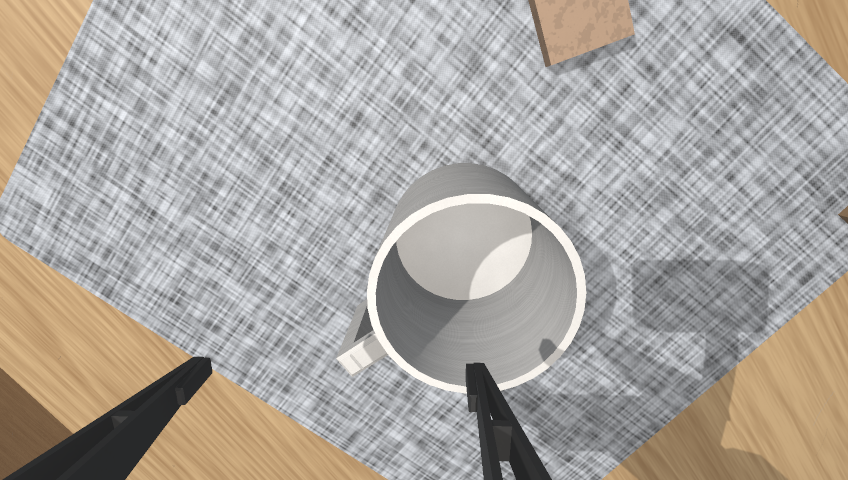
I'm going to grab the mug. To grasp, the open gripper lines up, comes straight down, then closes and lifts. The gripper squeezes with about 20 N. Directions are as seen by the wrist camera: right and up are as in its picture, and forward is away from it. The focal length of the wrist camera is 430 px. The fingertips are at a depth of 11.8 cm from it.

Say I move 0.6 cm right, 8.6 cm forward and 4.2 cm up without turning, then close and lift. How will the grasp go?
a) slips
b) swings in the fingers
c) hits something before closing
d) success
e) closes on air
d

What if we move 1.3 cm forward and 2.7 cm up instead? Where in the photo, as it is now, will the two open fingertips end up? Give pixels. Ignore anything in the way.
(232, 264) and (461, 268)

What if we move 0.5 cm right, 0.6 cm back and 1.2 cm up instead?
(222, 327) and (488, 332)

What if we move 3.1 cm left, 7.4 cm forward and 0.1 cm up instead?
(223, 315) and (379, 318)

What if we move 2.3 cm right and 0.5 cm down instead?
(295, 381) and (550, 387)

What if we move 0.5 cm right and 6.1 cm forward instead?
(295, 322) and (462, 325)

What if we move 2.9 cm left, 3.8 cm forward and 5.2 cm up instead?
(185, 192) and (375, 194)

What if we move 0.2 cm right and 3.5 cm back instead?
(134, 416) and (493, 425)
